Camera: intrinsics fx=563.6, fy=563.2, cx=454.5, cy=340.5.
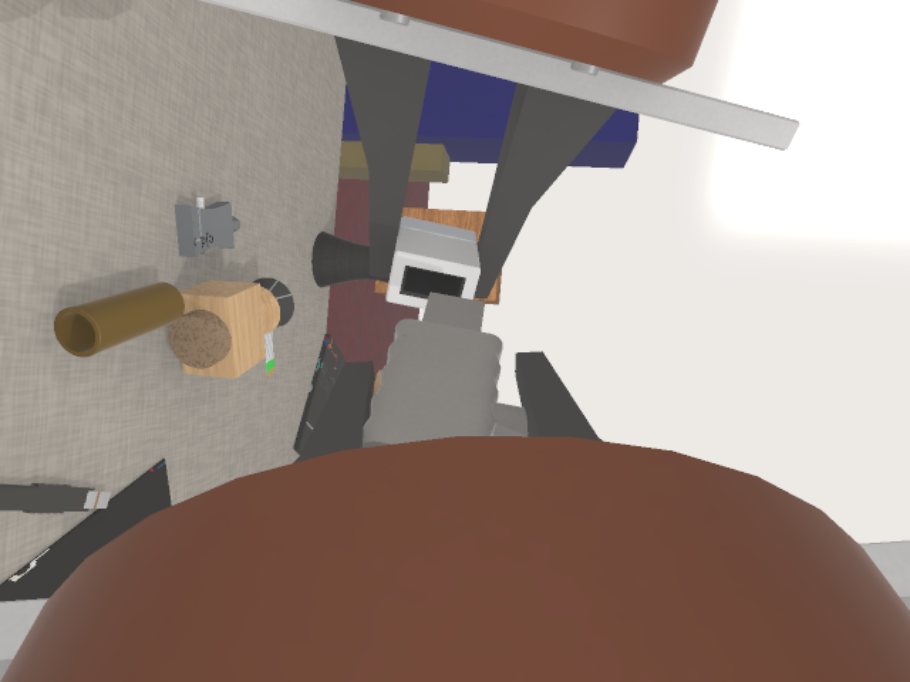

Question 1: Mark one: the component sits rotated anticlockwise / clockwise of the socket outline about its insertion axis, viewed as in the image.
anticlockwise
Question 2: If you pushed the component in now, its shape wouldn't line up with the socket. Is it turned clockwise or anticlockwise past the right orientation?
It's turned anticlockwise past it.
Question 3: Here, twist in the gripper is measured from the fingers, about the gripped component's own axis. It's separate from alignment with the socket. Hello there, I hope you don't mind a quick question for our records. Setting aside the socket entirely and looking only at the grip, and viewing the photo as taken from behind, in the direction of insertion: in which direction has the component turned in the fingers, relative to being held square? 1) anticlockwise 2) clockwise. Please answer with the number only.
2
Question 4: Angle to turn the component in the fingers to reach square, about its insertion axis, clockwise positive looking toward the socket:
-9.5°
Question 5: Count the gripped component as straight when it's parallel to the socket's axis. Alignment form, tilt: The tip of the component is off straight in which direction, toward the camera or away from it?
The tip is off straight by 7.8° toward the camera.
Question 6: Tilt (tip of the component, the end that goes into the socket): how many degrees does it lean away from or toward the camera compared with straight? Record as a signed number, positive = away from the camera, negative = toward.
-7.8°
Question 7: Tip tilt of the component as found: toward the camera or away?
As found, the tip is tilted 7.8° toward the camera.
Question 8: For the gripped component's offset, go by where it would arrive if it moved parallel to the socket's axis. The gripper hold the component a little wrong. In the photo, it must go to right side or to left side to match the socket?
Left side
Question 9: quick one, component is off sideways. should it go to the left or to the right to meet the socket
to the left
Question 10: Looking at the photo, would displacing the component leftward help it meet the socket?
Yes
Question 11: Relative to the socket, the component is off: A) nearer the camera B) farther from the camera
B
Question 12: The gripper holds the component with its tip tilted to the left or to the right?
The tip is tilted to the right.
